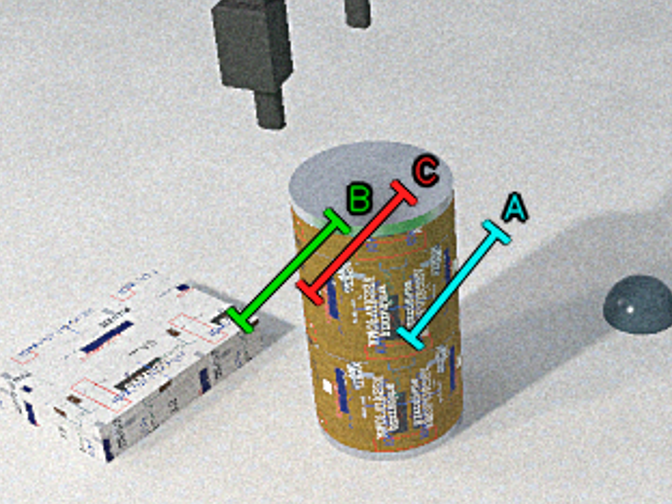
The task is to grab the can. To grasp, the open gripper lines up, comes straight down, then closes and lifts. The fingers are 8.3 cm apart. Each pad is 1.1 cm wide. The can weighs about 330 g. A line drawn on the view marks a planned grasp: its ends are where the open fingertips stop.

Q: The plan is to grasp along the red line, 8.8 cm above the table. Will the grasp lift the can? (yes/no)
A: yes
